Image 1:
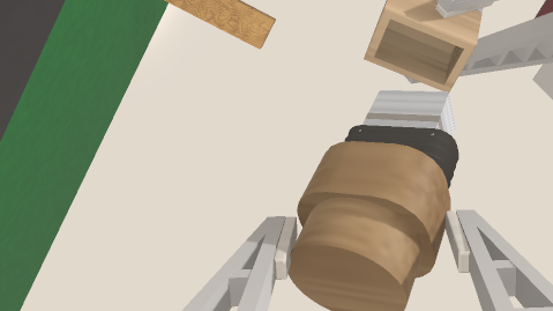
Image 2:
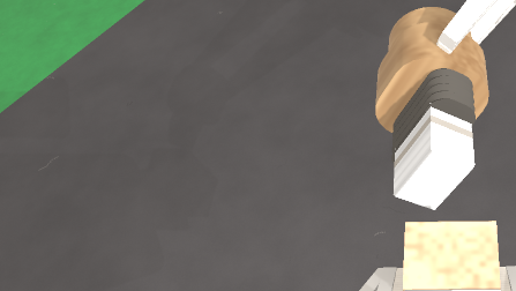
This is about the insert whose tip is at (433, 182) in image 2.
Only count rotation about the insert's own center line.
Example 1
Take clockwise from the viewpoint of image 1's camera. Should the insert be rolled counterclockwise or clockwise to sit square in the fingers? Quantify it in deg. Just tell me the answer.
13° clockwise
